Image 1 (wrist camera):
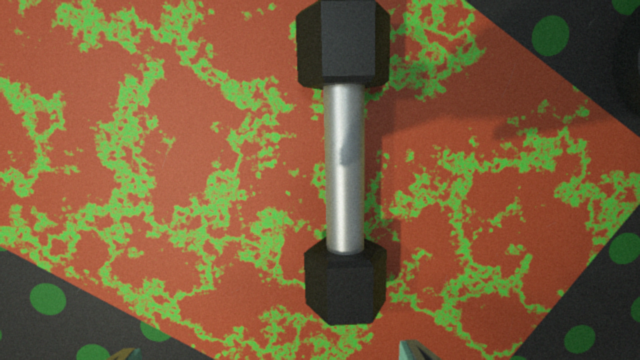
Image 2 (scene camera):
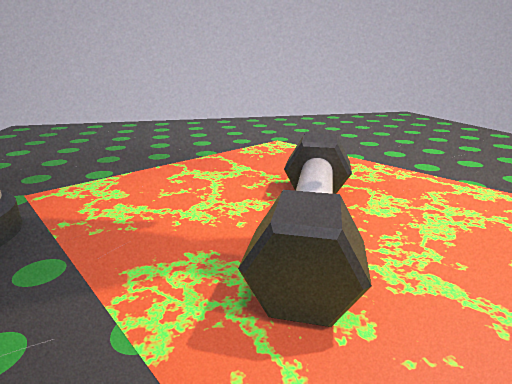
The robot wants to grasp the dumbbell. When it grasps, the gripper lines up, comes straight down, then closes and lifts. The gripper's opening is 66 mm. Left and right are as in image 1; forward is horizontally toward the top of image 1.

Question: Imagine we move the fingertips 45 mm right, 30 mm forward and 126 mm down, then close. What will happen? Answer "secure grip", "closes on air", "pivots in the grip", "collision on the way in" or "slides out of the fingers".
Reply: secure grip

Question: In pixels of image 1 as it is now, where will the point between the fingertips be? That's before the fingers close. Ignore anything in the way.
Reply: [364, 168]

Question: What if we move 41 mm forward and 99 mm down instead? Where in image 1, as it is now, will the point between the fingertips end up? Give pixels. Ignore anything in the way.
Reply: [290, 156]
